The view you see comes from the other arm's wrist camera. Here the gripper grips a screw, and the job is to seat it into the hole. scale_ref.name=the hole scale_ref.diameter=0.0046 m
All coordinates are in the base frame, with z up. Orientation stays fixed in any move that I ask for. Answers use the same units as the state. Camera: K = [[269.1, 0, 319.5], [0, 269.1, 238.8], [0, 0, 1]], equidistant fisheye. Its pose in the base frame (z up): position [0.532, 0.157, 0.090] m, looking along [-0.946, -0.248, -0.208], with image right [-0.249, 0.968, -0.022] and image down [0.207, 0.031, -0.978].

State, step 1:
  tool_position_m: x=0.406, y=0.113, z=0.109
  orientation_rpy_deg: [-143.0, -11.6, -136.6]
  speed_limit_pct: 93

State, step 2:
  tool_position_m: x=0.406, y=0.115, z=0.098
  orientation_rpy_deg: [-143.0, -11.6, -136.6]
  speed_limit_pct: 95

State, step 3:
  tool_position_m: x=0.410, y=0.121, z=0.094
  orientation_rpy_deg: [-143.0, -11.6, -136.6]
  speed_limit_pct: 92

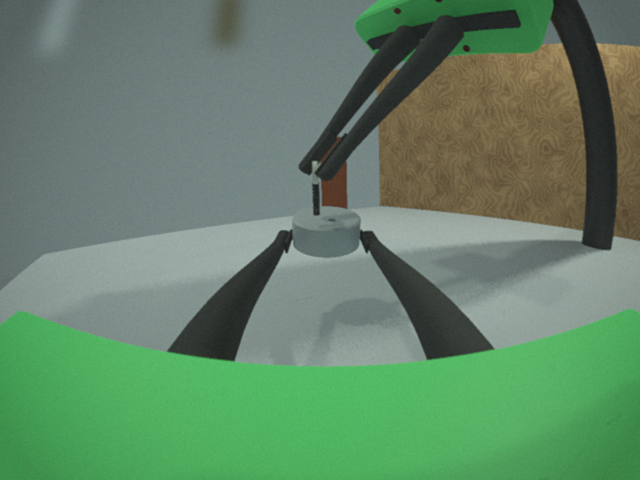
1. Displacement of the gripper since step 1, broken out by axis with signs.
x=0.004, y=0.008, z=-0.015

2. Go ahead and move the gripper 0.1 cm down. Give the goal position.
x=0.410, y=0.121, z=0.093

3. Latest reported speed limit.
92%
